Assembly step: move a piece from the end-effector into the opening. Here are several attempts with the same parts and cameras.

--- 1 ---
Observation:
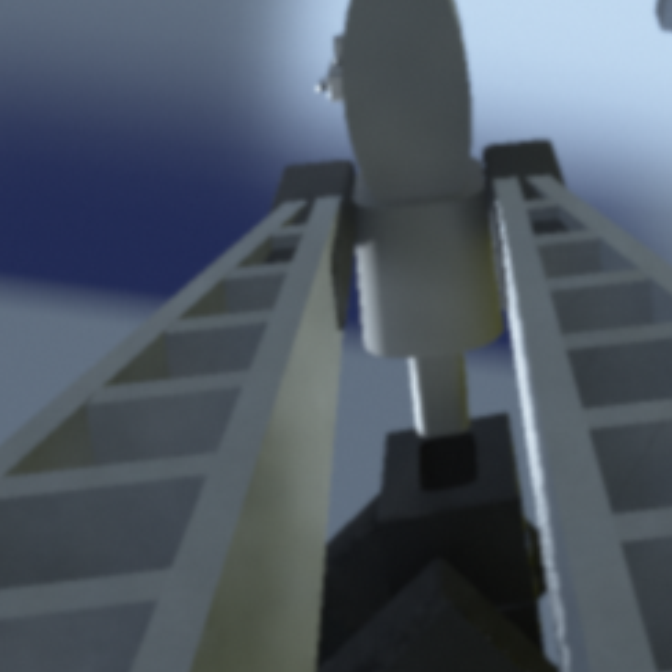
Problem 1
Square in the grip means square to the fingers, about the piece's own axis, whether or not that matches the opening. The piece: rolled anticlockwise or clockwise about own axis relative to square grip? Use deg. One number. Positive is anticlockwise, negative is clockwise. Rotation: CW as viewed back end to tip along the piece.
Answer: 0
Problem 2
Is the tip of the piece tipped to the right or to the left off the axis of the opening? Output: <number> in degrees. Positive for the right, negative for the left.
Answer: -3
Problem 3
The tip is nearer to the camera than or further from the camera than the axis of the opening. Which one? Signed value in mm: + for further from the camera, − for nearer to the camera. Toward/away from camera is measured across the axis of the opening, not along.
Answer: 7.5
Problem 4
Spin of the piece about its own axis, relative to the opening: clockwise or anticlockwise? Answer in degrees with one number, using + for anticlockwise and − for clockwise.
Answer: 0

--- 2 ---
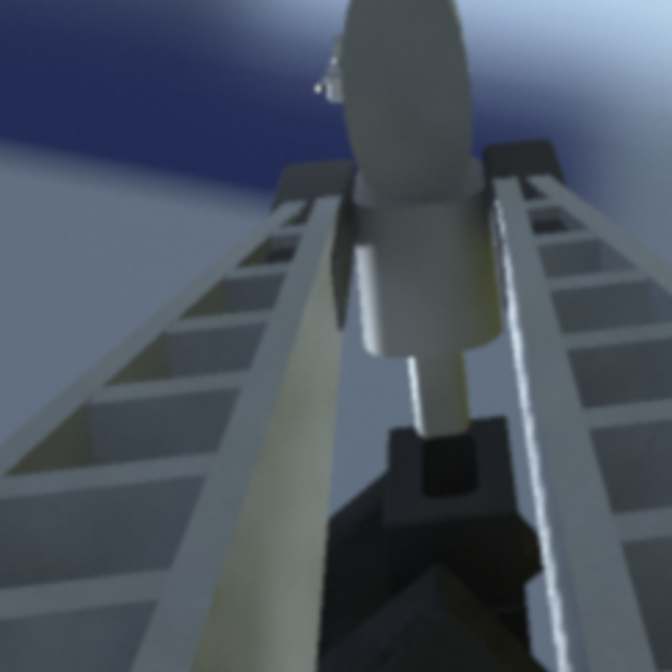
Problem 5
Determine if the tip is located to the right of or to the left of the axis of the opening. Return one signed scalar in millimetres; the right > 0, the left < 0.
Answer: 0.0
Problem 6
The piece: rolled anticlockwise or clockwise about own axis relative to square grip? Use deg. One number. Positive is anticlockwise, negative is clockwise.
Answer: 0
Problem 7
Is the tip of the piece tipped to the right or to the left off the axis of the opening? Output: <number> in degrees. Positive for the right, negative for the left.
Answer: 0
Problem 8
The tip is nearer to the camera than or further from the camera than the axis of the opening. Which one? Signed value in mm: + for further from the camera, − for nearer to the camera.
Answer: 0.0
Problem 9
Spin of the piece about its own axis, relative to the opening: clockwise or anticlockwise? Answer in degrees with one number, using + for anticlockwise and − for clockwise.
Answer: 0

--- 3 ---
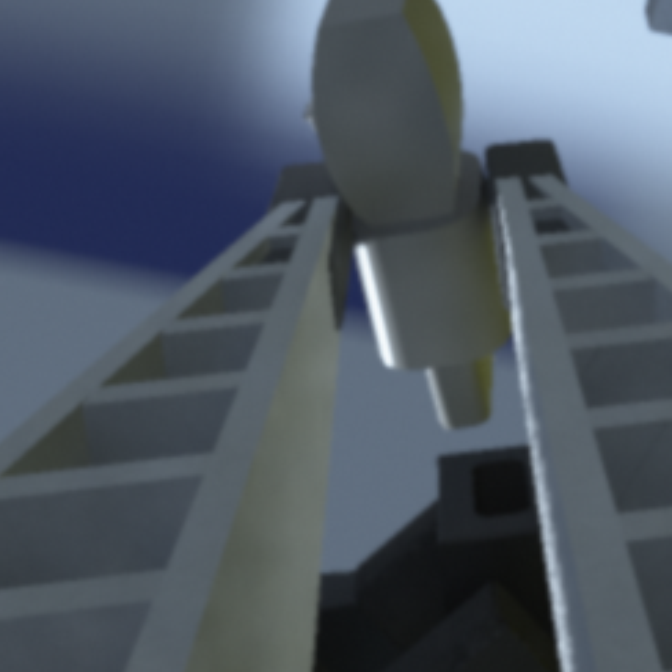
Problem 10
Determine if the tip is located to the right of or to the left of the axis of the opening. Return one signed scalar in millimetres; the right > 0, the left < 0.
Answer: -2.5
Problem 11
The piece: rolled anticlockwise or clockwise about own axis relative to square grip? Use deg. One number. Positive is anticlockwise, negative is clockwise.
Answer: -6
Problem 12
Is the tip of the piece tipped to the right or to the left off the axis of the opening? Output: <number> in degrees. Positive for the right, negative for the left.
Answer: 7
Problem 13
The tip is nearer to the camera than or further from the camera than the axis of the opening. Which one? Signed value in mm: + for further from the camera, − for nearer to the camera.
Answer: 4.4
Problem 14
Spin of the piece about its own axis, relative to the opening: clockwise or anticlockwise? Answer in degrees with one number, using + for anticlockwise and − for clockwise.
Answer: -6

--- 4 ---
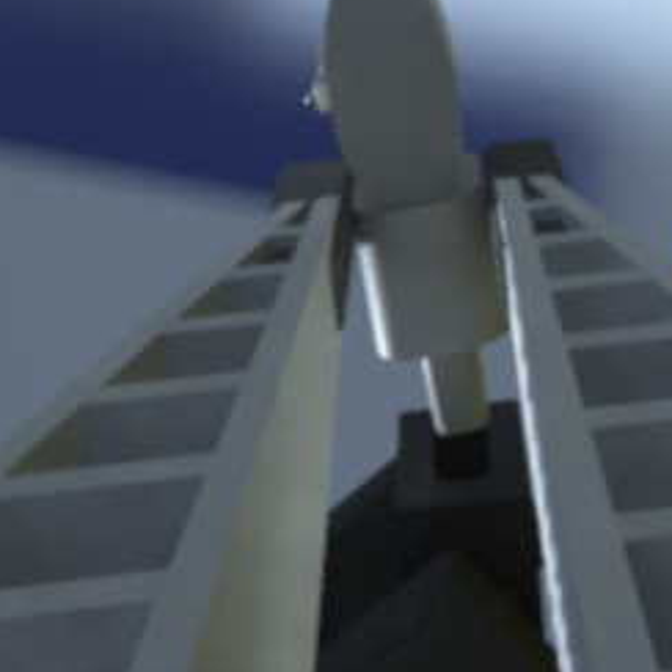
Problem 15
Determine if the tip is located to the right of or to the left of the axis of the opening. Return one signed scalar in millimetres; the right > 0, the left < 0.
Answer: 0.6
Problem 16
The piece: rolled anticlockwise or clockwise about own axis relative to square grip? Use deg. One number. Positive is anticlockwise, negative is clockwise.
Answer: 0
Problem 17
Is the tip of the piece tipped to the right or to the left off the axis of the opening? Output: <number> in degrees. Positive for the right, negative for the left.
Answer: 5
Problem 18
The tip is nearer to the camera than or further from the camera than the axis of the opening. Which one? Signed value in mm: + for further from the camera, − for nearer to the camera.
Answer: 2.1
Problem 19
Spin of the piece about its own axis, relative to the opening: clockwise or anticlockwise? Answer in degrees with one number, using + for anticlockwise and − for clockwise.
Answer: 0

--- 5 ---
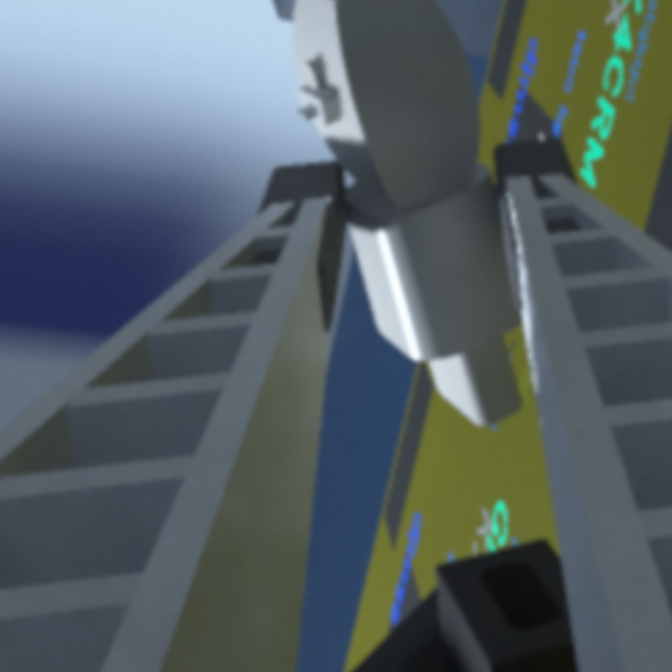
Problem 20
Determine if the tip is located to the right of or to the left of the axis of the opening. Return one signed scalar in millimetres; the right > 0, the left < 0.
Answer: -2.7
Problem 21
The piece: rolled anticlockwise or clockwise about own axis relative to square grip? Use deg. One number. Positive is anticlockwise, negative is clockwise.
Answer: 22
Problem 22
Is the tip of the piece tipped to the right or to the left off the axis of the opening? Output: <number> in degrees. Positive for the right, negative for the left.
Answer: 11
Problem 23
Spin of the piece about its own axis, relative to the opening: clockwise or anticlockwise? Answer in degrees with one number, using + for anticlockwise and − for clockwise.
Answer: 7

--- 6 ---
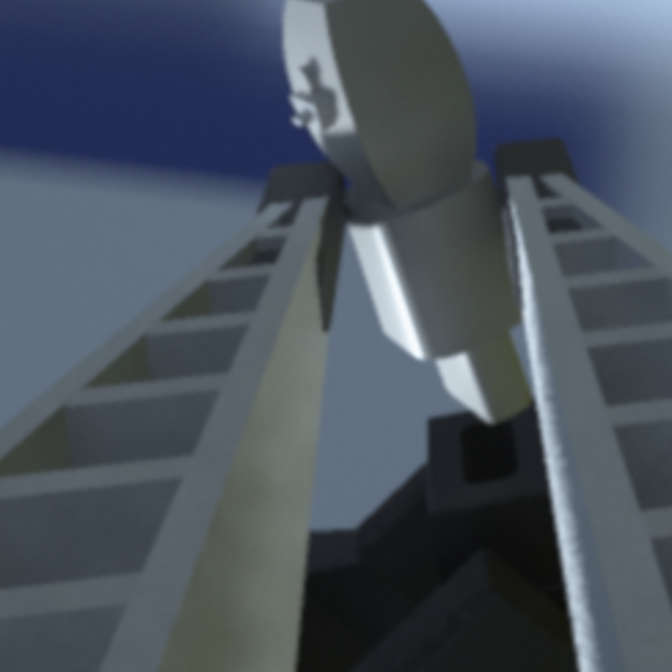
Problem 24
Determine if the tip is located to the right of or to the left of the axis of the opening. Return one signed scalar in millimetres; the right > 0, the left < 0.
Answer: 1.3
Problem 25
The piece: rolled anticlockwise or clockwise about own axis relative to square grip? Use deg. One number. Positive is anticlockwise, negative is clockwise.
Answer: 24
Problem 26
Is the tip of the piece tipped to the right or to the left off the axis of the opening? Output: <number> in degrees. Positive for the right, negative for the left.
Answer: 9
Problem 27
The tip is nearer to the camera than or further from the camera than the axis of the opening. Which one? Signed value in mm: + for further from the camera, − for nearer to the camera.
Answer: -1.6
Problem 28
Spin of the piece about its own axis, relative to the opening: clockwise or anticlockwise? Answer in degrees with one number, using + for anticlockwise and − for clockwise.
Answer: 23

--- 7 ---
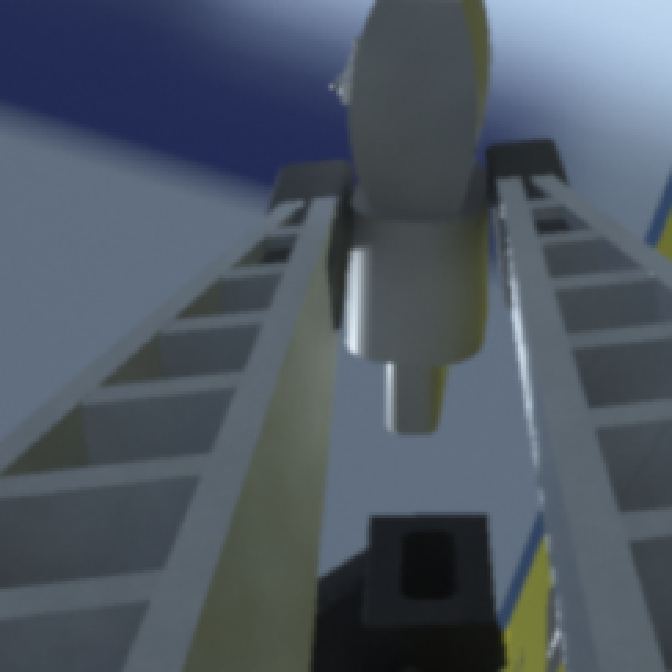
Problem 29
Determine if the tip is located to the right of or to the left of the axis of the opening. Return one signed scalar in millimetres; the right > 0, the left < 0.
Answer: -1.6
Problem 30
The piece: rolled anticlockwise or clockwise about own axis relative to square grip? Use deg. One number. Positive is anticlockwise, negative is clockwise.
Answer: -8
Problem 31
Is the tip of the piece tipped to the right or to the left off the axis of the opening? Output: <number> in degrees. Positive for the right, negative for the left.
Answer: 0
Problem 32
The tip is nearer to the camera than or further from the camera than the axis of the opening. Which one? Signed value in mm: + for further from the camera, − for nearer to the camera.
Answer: 4.5
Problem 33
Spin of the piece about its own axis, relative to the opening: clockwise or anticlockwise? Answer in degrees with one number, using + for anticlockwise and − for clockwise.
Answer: -7

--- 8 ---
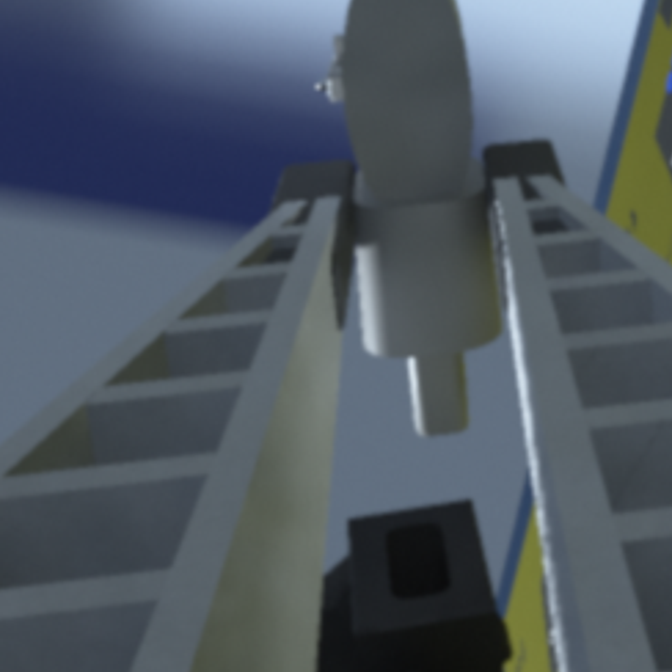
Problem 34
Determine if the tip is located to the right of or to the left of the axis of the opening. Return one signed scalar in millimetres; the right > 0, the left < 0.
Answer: 4.6
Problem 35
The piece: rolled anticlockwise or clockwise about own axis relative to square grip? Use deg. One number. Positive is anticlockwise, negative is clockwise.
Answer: 0
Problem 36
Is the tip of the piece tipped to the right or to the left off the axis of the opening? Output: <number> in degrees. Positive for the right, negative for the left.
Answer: 0
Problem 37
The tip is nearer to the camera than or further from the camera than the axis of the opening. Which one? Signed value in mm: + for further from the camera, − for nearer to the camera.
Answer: 10.7
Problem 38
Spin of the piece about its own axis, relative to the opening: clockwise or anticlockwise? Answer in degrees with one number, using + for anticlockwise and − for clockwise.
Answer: -5
